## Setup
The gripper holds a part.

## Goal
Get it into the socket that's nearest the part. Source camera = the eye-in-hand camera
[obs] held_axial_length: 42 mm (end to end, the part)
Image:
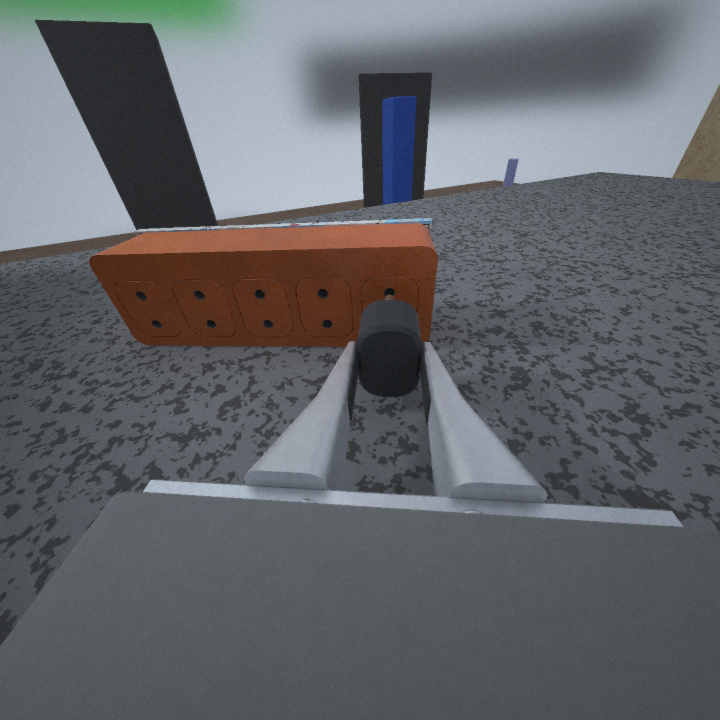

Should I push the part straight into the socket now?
Yes. It's lined up and straight, so guide it straight in.
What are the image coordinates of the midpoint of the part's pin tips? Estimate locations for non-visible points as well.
[389, 314]
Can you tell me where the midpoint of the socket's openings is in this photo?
[389, 309]
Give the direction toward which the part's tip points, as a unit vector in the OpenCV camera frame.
[0.09, -0.60, 0.79]
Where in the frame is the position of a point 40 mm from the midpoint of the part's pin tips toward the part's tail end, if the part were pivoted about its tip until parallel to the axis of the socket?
[389, 363]
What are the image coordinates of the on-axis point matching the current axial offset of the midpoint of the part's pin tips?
[389, 315]
